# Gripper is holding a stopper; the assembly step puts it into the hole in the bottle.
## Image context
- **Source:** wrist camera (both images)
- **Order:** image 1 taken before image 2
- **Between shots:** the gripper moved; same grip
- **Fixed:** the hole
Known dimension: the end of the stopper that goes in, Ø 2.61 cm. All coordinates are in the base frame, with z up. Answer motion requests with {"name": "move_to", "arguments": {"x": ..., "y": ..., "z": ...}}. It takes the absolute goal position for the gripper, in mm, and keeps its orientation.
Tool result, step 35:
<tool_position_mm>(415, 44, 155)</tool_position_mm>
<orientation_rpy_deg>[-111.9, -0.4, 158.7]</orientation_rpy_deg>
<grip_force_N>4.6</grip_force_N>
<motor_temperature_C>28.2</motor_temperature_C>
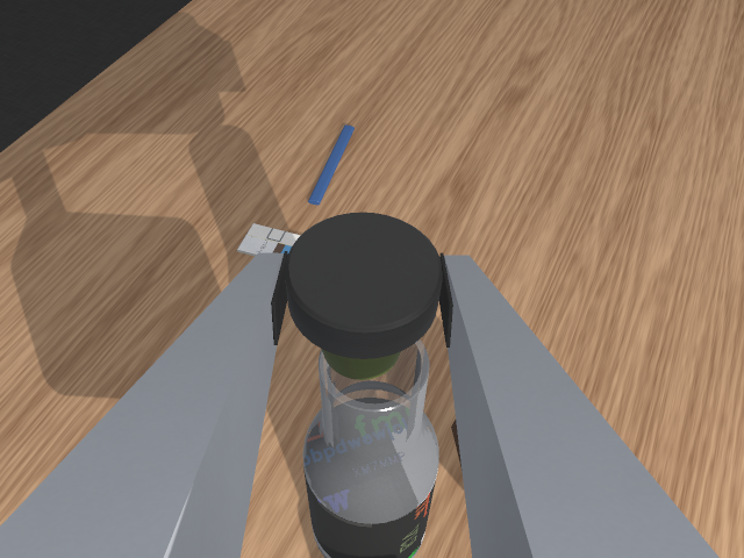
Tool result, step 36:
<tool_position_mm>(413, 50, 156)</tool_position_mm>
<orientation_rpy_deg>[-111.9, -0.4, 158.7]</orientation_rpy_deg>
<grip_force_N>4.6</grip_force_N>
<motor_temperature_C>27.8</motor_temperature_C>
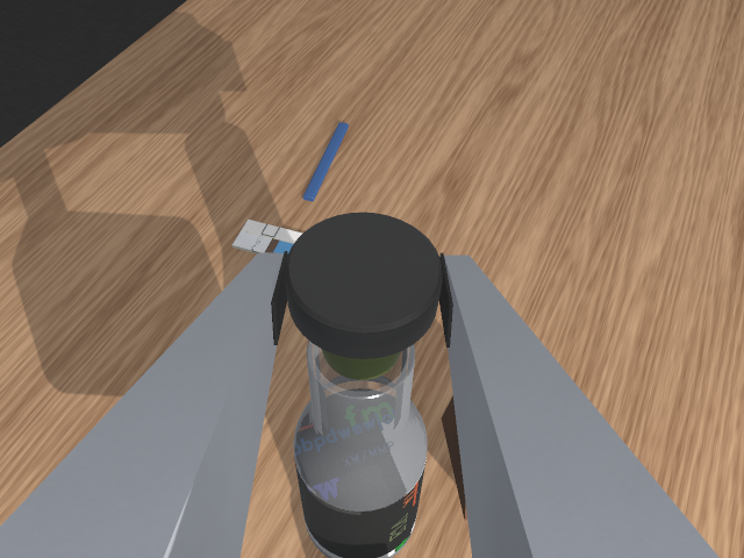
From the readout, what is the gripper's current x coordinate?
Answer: 413
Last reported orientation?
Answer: [-111.9, -0.4, 158.7]
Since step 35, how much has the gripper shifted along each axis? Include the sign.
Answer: (-2, 6, 1)
